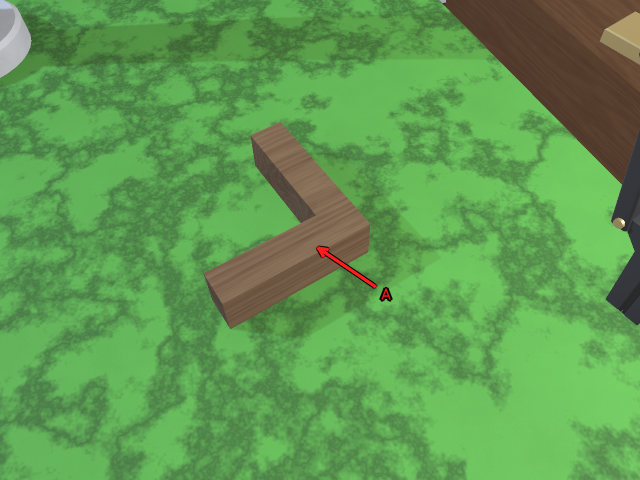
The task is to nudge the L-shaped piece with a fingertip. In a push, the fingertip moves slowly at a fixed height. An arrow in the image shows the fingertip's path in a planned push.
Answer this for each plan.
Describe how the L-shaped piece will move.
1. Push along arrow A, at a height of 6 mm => It slides along with almost no turn.
